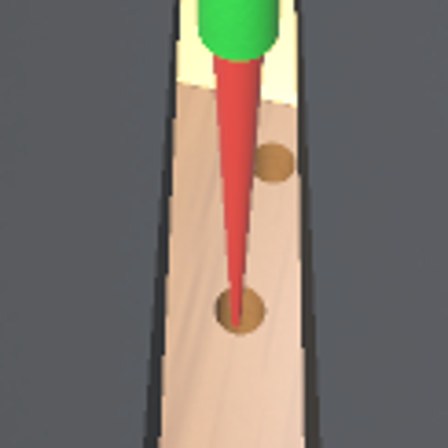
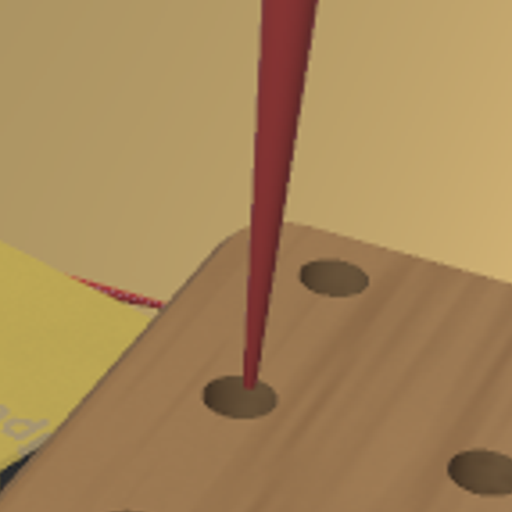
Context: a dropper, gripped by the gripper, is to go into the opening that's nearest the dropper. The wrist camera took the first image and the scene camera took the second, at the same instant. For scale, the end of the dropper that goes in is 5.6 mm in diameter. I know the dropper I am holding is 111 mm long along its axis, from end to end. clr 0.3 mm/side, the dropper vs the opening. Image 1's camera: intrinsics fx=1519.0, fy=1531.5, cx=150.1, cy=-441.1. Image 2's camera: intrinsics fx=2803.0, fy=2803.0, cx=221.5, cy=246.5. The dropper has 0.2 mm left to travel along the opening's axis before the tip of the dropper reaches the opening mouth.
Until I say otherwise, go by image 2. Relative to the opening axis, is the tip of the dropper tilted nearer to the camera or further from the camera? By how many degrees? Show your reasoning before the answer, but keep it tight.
If it were straight, the dropper would be seen about 56° from end-on
It's seen about 56° from end-on
Its back end leans 56 - 56 = 0°
=> 0°
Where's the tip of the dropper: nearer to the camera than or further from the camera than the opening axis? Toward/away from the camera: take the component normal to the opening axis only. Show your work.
Image 2: tip at (249, 385), opening at (239, 397)
Image 1: tip at (236, 322), opening at (240, 310)
Let g be the gap along the axis, d the offset away from image 2's camera, and s the offset to the right in image 2
s ≈ 0.7 mm
In image 2 it looks 1.0 mm out along the axis: 0.83 g + 0.56 d = 1.0
In image 1 it looks -1.3 mm out along the axis: 0.53 g - 0.84 d - 0.13 s = -1.3
Solving: g = 0.2 mm, d = 1.5 mm
=> Further
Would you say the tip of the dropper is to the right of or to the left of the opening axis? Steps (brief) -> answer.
Tip at (249, 385), opening at (239, 397)
Gap along the axis ≈ 0.2 mm
Pushed straight in, it lands at (249, 387)
Its miss has a component of 8.5 px to the right
Scale that way ≈ 12.5 px/mm
Offset = 8.5 / 12.5 = 0.7 mm
=> Right
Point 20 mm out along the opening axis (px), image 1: (241, 205)
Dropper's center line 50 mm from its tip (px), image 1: (238, 33)
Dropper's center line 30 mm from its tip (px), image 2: (284, 53)
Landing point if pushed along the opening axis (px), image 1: (236, 323)
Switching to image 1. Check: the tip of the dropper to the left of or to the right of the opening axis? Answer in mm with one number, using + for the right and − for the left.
-0.4
